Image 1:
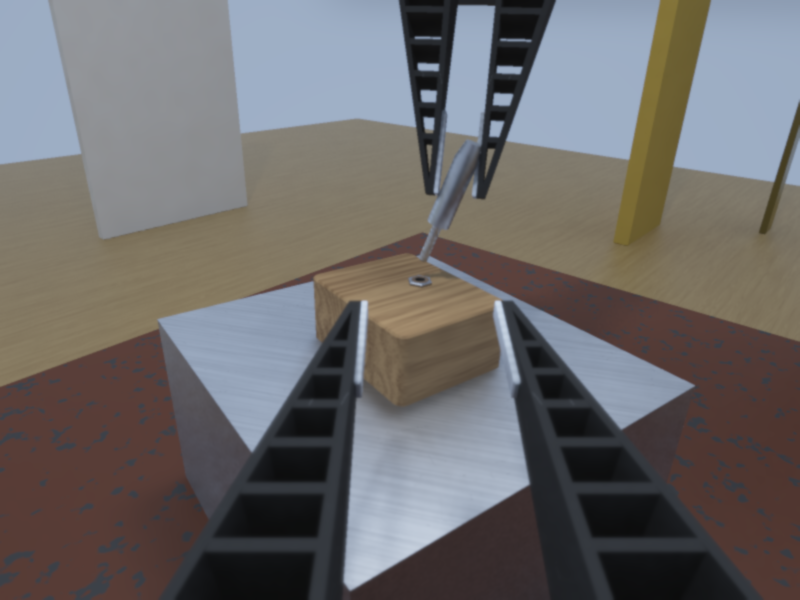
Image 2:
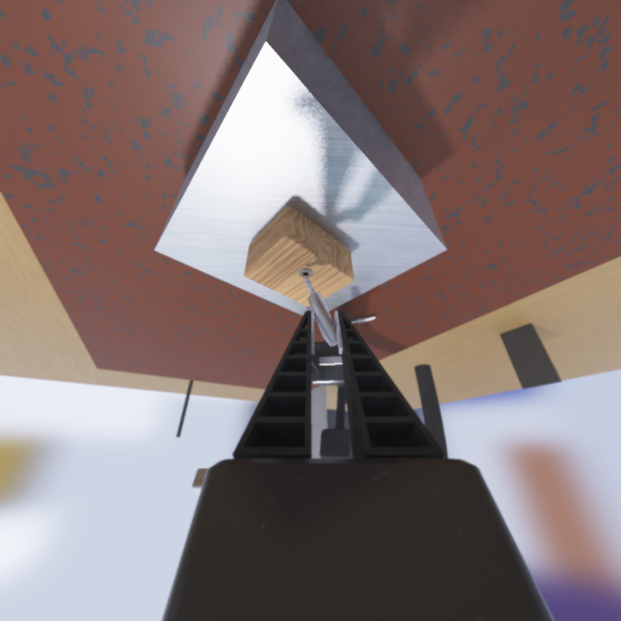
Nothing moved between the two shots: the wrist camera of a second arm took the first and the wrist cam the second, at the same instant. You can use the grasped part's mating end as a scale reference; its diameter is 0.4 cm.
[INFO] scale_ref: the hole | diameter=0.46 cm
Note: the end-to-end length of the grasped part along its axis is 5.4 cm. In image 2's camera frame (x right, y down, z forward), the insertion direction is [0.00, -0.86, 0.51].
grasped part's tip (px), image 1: [422, 260]
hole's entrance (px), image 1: [420, 279]
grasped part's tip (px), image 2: [305, 276]
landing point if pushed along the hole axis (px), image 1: [421, 274]
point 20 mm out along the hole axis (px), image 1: [421, 235]
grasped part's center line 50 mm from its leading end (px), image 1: [469, 152]
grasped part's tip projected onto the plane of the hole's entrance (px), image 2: [305, 269]
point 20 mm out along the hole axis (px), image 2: [305, 296]
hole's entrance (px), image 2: [305, 274]
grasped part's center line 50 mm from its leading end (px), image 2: [332, 338]

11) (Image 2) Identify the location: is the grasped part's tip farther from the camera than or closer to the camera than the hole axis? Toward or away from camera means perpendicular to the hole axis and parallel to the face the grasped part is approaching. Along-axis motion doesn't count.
closer

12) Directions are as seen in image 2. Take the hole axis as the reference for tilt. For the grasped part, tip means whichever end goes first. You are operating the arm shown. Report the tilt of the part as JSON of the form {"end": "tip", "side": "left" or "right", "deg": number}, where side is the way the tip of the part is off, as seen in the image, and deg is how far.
{"end": "tip", "side": "left", "deg": 19.8}

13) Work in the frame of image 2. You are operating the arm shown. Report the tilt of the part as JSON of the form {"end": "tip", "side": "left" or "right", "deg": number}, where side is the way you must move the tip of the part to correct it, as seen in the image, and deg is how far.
{"end": "tip", "side": "right", "deg": 19.8}
